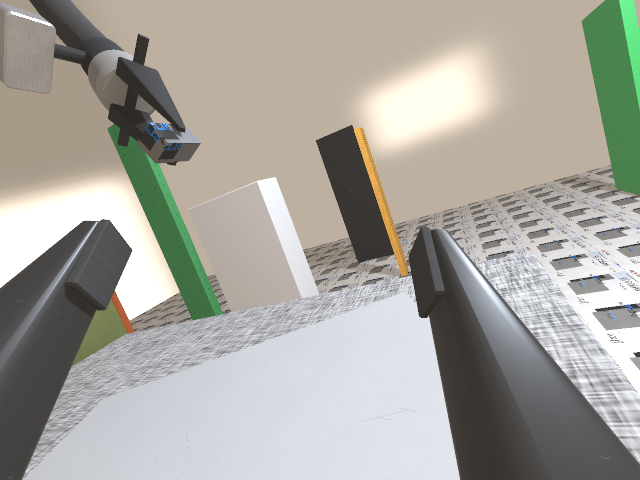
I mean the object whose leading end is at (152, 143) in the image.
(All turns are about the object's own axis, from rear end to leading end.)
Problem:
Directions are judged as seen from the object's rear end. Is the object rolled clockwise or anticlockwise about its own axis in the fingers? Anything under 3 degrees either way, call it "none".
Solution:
anticlockwise
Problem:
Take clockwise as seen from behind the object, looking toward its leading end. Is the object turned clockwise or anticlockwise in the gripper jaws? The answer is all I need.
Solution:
anticlockwise
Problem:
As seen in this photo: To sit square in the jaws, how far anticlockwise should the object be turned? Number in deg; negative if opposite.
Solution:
+18.1
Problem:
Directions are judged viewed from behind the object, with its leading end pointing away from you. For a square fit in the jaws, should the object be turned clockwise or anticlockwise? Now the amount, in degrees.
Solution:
clockwise, 18.1 degrees
